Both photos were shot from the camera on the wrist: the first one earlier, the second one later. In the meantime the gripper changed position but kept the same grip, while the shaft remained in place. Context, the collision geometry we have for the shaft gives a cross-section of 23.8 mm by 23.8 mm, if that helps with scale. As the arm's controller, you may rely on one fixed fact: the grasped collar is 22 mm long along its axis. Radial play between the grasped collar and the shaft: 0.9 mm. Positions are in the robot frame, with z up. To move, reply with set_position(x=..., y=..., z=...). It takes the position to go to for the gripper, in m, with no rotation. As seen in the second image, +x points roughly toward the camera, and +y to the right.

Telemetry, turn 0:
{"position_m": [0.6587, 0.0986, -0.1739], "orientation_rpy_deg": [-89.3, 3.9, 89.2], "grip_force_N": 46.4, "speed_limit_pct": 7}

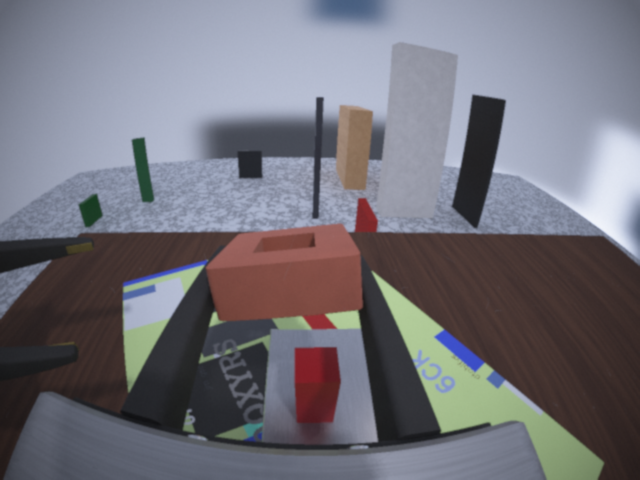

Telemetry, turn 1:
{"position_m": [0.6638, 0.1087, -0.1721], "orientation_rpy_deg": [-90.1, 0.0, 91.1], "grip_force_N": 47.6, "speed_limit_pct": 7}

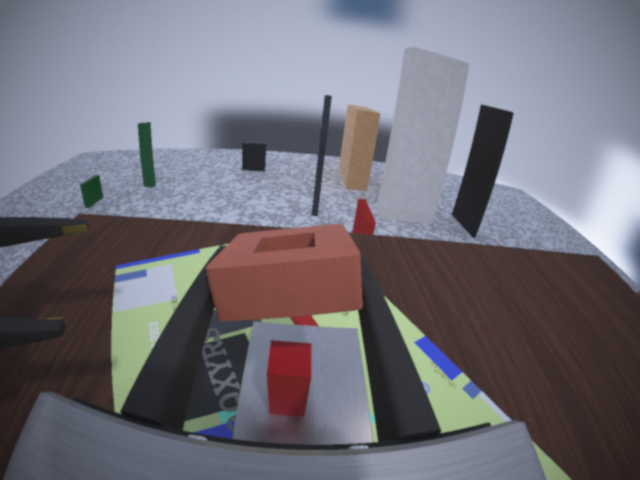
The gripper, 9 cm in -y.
set_position(x=0.6638, y=0.0187, z=-0.1721)

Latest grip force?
47.6 N

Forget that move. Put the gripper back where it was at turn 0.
set_position(x=0.6587, y=0.0986, z=-0.1739)
